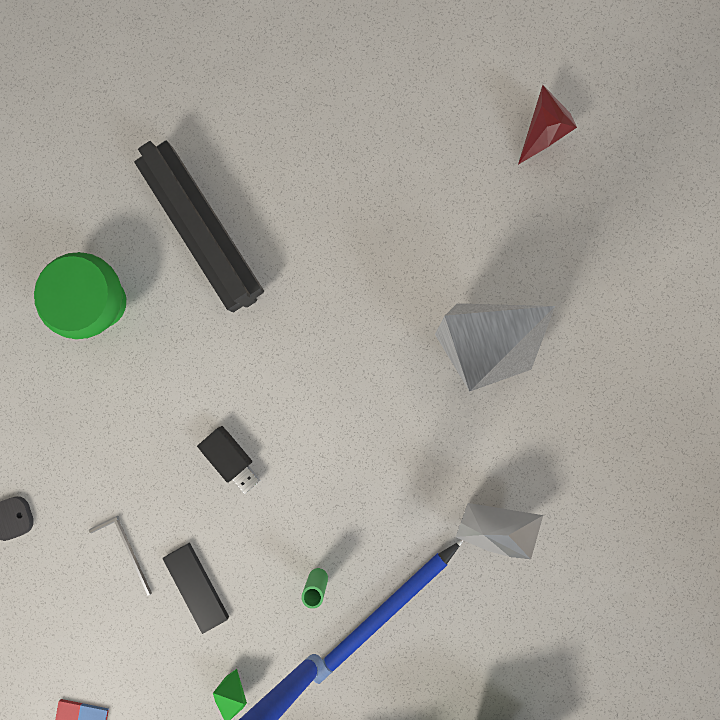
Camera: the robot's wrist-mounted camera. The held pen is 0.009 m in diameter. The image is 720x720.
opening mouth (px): [312, 597]
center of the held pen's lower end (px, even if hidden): [314, 664]
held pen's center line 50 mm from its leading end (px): [282, 696]
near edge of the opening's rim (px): [314, 589]
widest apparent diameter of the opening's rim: 17 px
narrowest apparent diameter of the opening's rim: 17 px
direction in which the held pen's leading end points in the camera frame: [0.16, 0.34, 0.93]
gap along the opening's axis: 3.59 cm
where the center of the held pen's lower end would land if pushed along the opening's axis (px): [323, 625]

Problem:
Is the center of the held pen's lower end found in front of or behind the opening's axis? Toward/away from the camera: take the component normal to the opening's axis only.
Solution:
behind

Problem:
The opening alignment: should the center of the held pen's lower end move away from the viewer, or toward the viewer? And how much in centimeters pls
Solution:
toward, 1.31 cm

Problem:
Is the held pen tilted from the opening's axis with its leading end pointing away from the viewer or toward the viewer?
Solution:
away

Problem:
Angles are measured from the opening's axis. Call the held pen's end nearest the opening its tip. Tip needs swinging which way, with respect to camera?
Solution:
Toward the camera.

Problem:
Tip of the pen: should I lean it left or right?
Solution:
Left.
